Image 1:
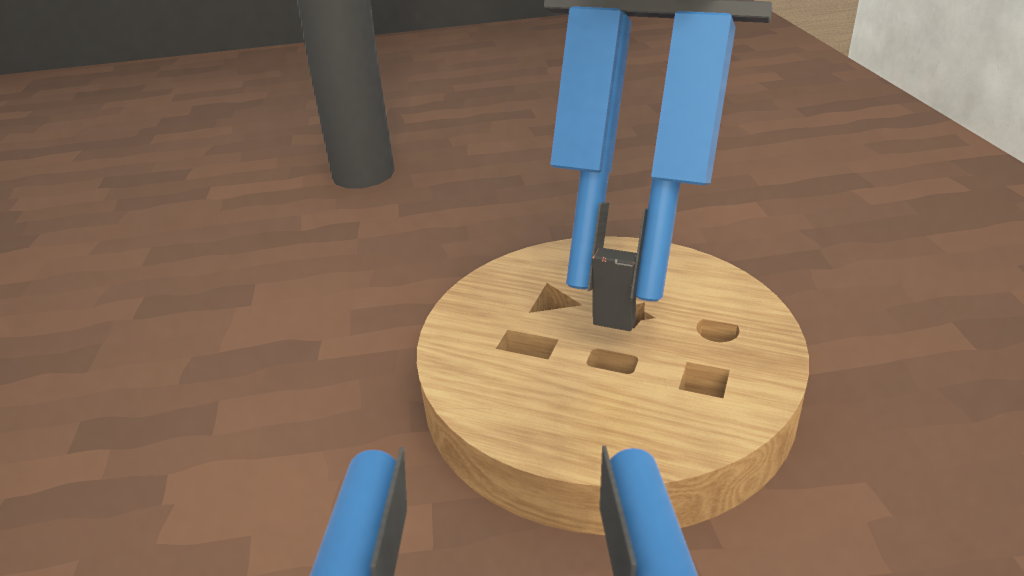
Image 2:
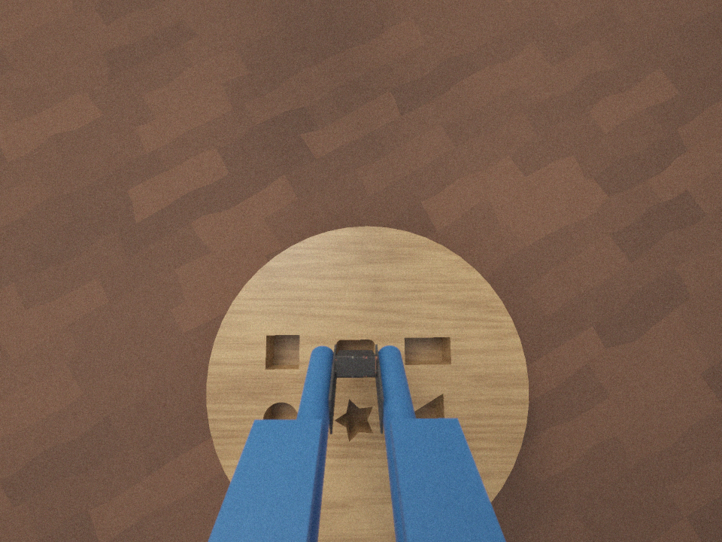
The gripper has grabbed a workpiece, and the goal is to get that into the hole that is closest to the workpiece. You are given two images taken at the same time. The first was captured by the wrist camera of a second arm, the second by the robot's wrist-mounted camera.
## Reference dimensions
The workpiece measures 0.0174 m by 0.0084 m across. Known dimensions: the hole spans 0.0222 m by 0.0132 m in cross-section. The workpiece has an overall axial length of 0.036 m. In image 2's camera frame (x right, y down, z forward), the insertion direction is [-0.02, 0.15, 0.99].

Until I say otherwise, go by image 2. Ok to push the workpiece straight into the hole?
Yes. It's lined up and straight, so guide it straight in.
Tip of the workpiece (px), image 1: [614, 323]
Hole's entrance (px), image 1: [612, 361]
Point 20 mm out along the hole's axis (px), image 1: [612, 326]
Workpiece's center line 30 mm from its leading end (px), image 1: [615, 266]
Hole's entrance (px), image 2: [355, 351]
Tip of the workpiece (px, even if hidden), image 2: [355, 358]
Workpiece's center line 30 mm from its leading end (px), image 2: [356, 365]
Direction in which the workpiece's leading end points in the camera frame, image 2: [-0.02, 0.15, 0.99]
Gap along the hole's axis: 20 mm
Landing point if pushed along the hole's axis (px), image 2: [355, 354]
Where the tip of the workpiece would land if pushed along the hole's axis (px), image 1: [613, 358]
